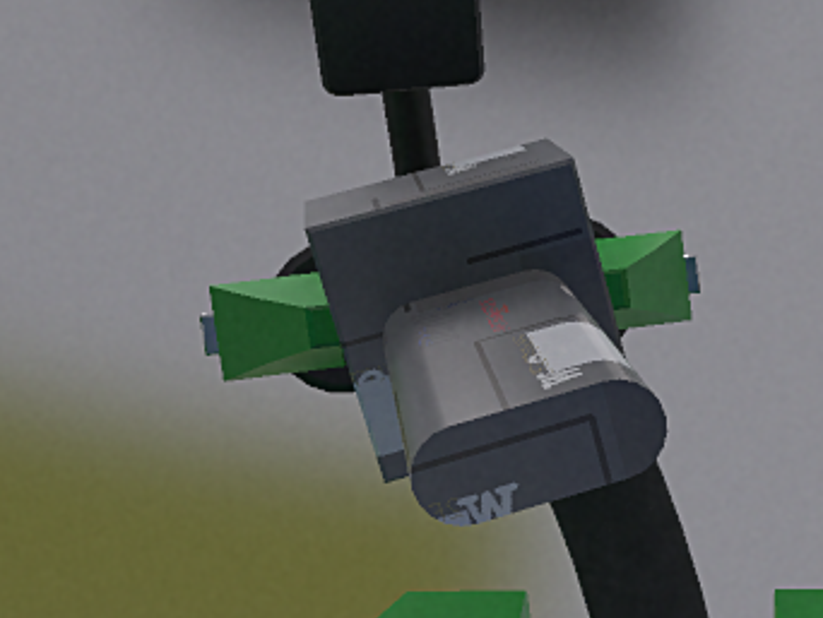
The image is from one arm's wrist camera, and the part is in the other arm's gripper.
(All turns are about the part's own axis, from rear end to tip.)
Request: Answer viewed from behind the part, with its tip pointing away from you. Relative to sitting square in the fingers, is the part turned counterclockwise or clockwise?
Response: Clockwise

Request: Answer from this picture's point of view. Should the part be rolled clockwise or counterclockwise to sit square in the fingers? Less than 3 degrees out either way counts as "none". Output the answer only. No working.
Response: Clockwise

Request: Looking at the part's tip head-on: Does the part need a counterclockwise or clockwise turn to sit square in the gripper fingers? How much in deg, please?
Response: Clockwise, 9 degrees

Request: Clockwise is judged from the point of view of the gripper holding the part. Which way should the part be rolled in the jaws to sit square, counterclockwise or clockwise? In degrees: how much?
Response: Counterclockwise, 9 degrees
